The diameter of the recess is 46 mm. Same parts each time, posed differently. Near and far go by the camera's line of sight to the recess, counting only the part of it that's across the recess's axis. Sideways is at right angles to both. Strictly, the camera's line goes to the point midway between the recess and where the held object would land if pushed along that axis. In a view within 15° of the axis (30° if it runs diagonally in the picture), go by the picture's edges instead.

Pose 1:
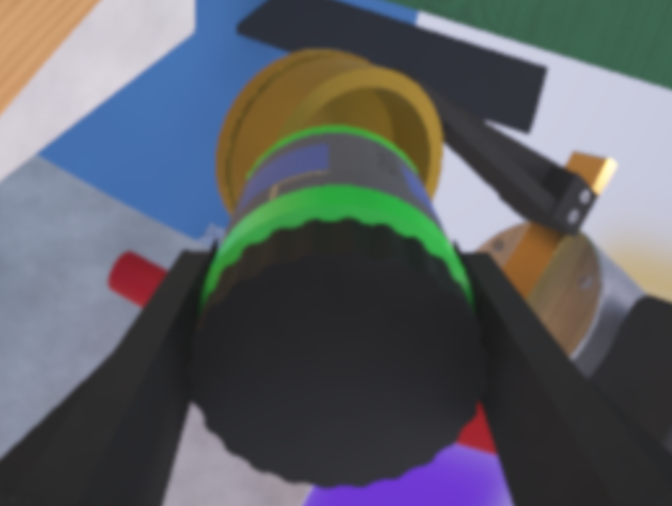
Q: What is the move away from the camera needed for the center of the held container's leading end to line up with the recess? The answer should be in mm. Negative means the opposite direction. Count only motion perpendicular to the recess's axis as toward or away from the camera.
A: 14.7
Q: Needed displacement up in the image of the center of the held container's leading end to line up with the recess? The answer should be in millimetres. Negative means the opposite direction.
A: 10.8
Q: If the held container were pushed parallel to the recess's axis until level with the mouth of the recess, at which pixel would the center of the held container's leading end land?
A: [298, 192]

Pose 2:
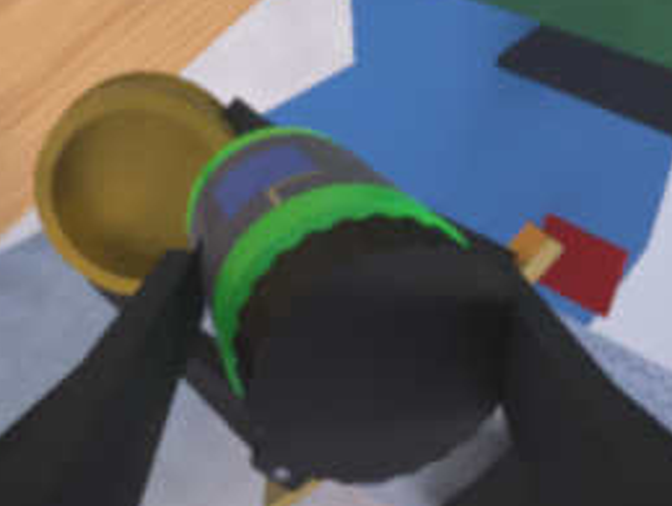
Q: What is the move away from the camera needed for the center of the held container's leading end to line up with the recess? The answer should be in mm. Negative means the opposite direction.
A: 9.0
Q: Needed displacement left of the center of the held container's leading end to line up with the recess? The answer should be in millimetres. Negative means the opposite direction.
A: 32.8
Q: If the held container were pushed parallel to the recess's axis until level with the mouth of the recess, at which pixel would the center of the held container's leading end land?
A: [274, 184]

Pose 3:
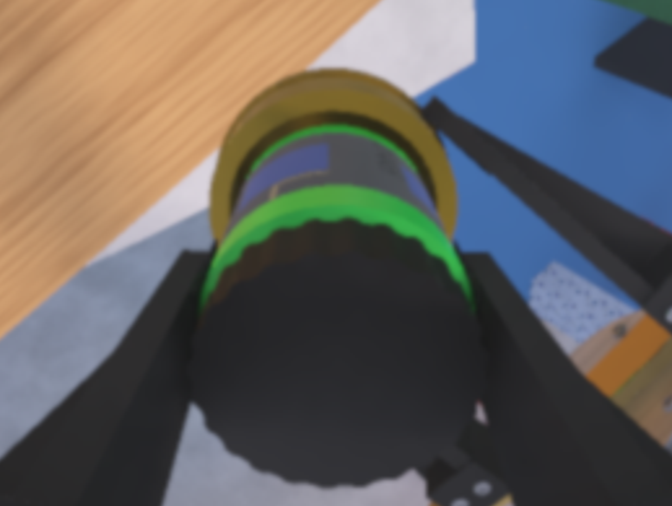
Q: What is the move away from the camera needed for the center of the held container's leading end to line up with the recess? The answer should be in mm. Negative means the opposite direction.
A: 0.0
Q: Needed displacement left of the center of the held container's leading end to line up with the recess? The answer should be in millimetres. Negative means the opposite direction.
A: 0.0
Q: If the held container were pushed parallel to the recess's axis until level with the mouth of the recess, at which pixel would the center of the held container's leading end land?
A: [333, 212]

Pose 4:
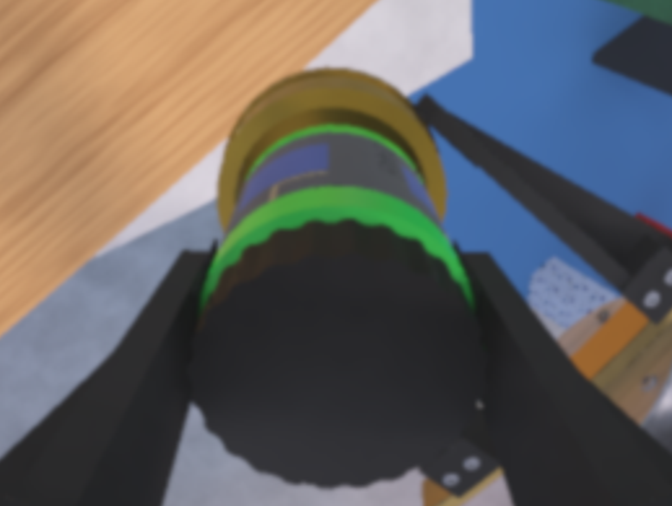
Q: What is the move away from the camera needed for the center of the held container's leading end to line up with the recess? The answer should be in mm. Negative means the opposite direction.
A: 1.9
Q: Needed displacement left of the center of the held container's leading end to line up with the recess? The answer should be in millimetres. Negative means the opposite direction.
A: 0.3
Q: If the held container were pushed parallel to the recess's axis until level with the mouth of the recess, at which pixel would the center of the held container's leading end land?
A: [332, 193]

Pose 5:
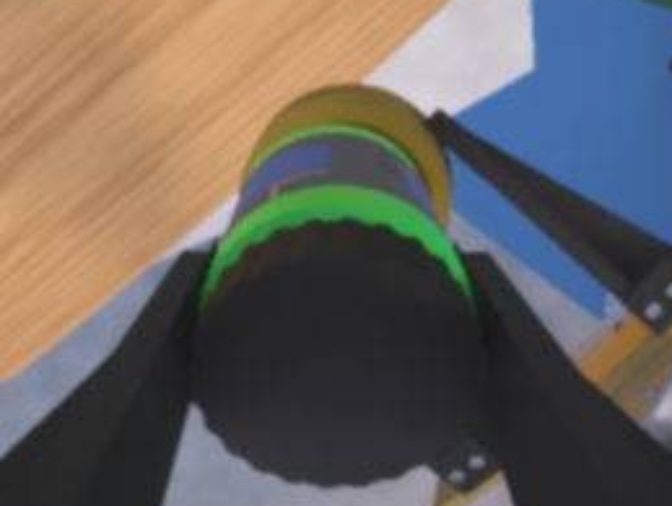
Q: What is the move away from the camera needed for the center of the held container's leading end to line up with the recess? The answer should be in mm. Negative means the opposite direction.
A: 7.3
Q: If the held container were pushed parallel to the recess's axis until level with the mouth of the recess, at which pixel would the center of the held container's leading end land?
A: [344, 179]

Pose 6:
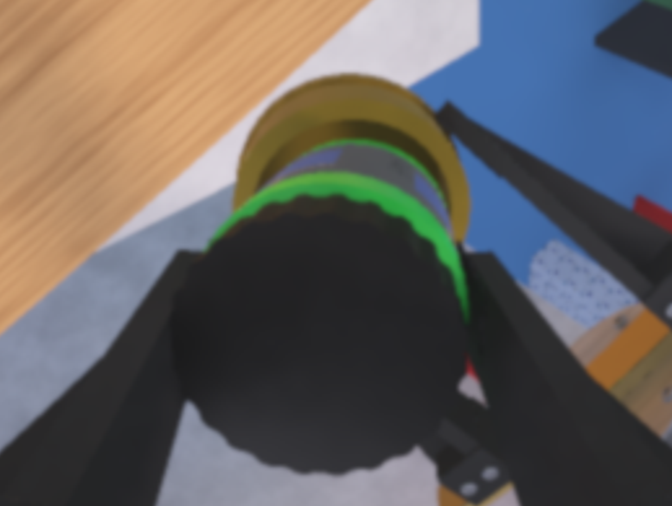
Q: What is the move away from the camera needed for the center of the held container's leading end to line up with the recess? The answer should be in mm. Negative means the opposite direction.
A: -0.4
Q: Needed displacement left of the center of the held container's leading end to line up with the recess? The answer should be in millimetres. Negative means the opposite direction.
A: 0.4
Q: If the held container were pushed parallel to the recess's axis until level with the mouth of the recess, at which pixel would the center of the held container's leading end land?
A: [353, 216]
